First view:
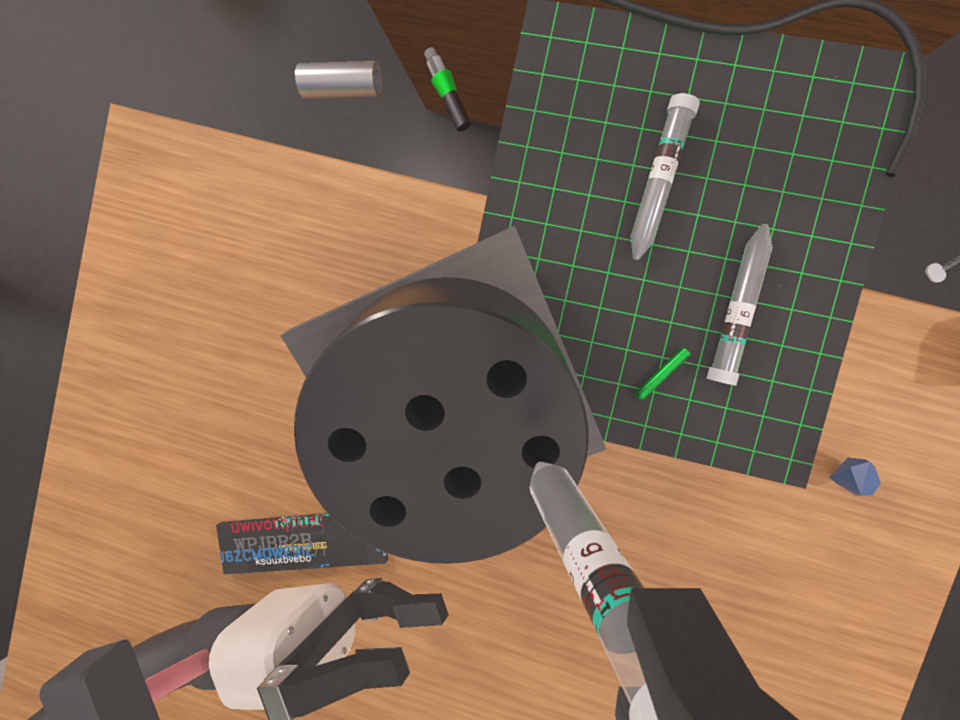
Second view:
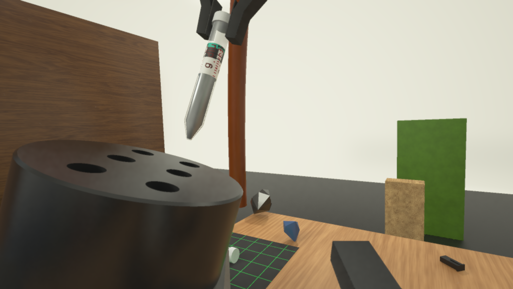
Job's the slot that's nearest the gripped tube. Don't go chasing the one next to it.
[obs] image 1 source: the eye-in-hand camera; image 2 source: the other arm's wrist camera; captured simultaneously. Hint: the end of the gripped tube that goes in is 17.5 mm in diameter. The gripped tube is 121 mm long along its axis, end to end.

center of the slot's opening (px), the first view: x=540, y=452
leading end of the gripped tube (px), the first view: x=540, y=466
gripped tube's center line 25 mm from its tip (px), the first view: x=557, y=496
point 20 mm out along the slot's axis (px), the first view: x=545, y=475
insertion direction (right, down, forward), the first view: [0.00, -0.34, 0.94]
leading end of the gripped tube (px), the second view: x=188, y=139
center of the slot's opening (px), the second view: x=189, y=164
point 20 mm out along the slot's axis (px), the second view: x=195, y=143
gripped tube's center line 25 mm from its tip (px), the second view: x=196, y=113
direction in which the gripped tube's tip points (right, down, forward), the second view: [-0.25, 0.96, -0.13]
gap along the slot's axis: 21.5 mm
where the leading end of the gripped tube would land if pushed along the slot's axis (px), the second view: x=182, y=162
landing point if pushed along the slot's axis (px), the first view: x=535, y=442
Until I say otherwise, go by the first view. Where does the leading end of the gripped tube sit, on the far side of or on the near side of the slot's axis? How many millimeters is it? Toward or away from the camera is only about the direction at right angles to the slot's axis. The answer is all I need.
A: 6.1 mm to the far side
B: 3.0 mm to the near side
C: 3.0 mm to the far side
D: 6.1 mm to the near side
D
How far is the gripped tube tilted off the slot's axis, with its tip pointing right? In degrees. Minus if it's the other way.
-9.8
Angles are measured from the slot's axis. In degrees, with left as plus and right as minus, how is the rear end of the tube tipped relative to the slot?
-9.8°
